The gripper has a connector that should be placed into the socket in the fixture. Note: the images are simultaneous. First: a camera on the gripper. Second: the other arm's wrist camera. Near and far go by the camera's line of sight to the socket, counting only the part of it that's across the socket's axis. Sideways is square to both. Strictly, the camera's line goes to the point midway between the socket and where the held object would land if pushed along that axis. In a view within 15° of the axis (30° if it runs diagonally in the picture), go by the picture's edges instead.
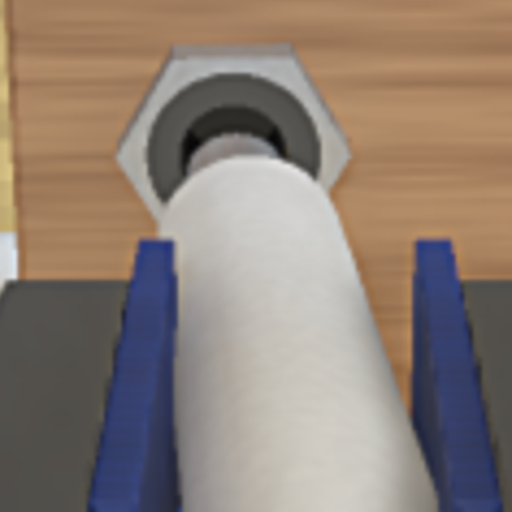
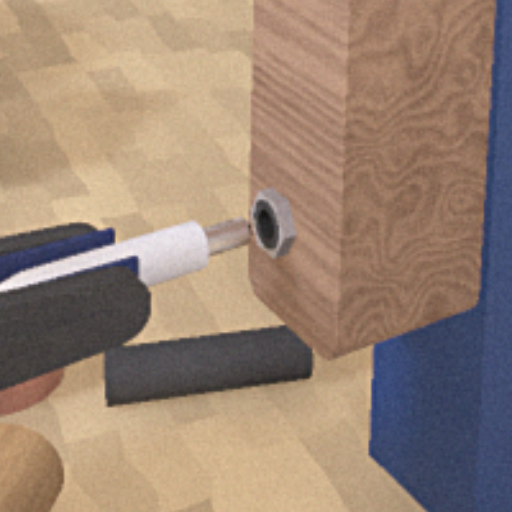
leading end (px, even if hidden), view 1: (234, 178)
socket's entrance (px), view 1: (233, 156)
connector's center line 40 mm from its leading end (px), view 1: (306, 498)
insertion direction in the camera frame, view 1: [-0.04, -0.35, 0.93]
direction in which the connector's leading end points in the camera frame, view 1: [-0.09, -0.34, 0.94]
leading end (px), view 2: (246, 229)
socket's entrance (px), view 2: (266, 224)
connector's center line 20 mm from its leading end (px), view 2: (153, 258)
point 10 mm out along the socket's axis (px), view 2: (220, 238)
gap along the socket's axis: 4.4 mm
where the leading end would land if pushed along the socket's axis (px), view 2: (266, 223)
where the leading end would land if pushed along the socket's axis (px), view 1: (233, 153)

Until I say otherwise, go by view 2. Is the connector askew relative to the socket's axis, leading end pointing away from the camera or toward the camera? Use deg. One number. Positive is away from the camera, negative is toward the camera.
3.1

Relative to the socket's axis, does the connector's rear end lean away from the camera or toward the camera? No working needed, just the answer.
toward

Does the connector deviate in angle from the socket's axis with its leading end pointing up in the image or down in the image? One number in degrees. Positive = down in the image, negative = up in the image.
-0.8

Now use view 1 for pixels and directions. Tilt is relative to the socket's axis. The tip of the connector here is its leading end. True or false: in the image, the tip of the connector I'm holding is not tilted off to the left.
False

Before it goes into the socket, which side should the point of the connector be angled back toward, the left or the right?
It should be angled back toward the right.
